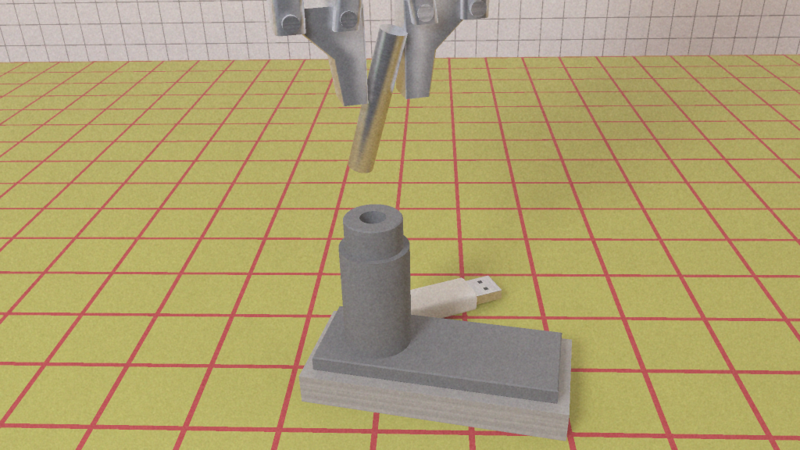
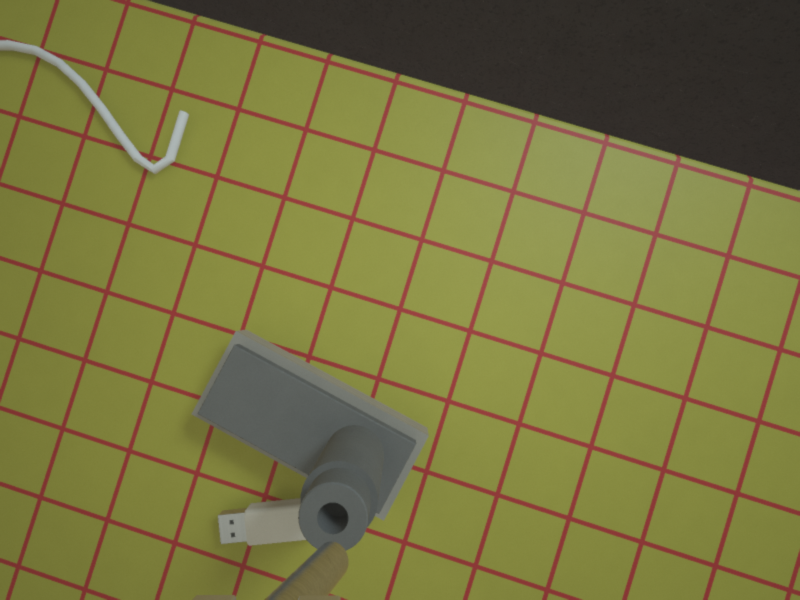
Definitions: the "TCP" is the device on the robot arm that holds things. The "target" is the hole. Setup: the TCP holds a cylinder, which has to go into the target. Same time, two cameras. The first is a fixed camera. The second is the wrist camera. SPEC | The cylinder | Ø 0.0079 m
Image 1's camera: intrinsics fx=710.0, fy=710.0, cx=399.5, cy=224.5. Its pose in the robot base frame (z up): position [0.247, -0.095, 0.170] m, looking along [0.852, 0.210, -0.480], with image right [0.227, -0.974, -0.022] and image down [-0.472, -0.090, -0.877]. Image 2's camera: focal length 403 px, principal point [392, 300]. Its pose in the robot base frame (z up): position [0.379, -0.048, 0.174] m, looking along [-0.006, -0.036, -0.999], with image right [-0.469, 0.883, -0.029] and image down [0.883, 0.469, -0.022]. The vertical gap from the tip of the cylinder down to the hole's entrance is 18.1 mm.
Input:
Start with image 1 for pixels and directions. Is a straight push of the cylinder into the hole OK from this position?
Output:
Not yet. Swing the cylinder's tail end 15° left and 7° farther from the camera, pivoting on its tip. Move the cylinder 3.1 mm right. Then guide it straight in.
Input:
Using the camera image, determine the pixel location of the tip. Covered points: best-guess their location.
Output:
[360, 166]
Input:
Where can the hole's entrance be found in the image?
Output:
[372, 217]
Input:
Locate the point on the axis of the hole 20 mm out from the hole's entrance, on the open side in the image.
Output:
[370, 159]
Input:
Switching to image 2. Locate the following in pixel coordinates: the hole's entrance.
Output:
[332, 518]
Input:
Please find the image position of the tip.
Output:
[332, 560]
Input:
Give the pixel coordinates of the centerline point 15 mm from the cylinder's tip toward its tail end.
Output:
[301, 594]
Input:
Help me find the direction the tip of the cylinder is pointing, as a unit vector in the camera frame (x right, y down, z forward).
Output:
[0.25, 0.18, 0.95]
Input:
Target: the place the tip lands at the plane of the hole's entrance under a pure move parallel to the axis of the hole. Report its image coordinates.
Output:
[344, 518]
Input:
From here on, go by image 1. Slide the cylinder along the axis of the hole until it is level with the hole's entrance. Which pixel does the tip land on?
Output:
[363, 218]
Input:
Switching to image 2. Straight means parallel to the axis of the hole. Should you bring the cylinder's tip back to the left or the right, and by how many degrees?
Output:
The left, 15°
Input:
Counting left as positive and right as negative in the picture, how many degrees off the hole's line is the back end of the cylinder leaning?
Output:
15°
